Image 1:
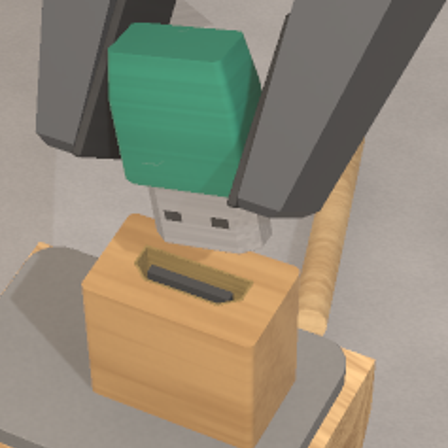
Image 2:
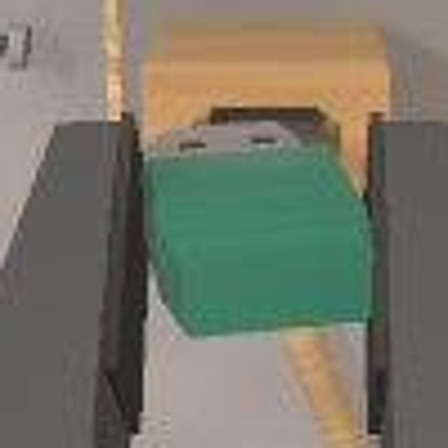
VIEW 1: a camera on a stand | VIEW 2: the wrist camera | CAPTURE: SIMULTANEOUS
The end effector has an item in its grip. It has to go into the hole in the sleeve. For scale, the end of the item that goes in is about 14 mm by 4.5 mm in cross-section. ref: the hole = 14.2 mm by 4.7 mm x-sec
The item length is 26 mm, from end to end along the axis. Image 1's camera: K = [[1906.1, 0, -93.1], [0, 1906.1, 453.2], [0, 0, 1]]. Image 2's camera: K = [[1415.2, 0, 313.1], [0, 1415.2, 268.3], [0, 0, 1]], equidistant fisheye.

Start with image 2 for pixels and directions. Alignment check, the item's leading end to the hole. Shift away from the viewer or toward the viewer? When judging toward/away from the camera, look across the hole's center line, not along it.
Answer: Away
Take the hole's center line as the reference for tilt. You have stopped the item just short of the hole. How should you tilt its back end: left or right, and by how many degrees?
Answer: Left, 14°
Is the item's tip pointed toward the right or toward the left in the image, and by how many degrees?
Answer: Toward the left, 14°
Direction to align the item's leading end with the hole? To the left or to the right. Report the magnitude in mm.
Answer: Right, 3.9 mm
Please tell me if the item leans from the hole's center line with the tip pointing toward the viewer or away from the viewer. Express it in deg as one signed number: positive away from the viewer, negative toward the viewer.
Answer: -6
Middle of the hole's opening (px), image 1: [189, 277]
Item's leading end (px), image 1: [210, 238]
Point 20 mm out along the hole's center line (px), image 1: [185, 162]
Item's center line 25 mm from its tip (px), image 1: [176, 53]
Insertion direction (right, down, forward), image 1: [0.14, 0.59, 0.79]
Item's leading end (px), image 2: [220, 147]
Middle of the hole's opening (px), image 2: [265, 132]
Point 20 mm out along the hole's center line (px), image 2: [257, 195]
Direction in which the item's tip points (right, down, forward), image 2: [-0.22, -0.47, 0.86]
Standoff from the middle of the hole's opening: 10.2 mm
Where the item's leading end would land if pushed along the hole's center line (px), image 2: [226, 118]
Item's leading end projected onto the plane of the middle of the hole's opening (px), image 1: [211, 295]
